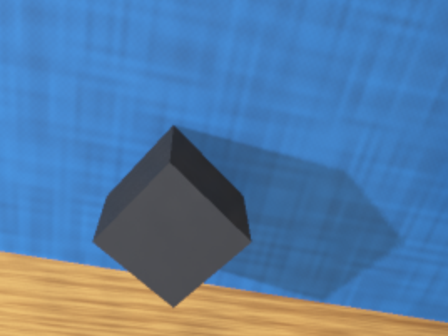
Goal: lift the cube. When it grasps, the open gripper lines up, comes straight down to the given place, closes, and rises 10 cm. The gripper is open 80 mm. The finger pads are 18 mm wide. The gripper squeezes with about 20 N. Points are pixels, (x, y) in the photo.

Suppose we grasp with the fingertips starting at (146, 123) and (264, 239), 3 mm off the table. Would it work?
Yes
